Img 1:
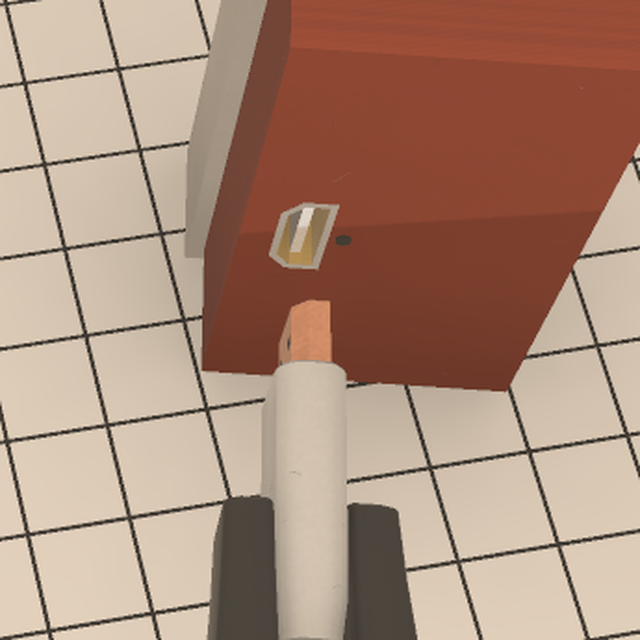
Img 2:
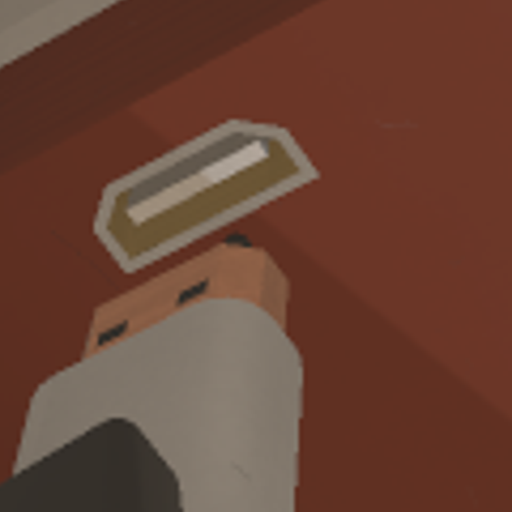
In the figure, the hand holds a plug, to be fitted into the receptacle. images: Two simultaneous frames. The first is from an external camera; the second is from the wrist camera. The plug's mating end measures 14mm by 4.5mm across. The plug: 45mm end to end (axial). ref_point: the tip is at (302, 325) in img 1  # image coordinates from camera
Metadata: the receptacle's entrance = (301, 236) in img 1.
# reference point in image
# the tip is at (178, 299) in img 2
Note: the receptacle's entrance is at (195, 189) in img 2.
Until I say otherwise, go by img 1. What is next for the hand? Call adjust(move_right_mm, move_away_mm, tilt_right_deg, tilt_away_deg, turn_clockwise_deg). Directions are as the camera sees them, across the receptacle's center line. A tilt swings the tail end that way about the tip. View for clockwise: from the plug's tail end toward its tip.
adjust(-0.2, 0.0, 0, 0, 0)
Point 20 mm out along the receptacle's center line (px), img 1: (300, 376)
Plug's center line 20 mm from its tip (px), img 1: (303, 470)
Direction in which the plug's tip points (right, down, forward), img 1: [0.06, -0.91, 0.41]
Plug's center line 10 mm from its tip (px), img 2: (163, 397)
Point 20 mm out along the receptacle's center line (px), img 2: (165, 365)
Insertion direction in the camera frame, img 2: [0.13, -0.36, 0.92]
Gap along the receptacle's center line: 12.9 mm
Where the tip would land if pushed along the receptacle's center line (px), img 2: (196, 191)
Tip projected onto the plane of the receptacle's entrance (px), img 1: (303, 236)
